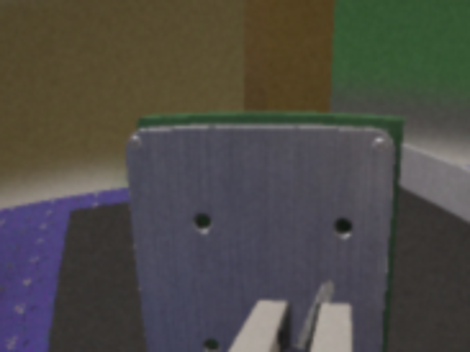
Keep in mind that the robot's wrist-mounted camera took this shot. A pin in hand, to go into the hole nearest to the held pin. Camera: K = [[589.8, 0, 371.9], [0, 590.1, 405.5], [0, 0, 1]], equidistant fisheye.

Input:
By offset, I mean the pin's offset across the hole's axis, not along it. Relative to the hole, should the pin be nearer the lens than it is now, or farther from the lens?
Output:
Nearer
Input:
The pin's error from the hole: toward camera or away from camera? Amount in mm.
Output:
Away from camera, 5.9 mm.
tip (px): (330, 281)
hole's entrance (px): (343, 227)
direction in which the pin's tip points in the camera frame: [0.10, -0.56, 0.83]
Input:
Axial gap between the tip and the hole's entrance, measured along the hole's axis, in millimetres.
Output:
Hard to tell at this size: about 27 to 51 mm. A closer look would settle it.
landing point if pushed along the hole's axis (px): (343, 242)
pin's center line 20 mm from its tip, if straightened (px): (322, 306)
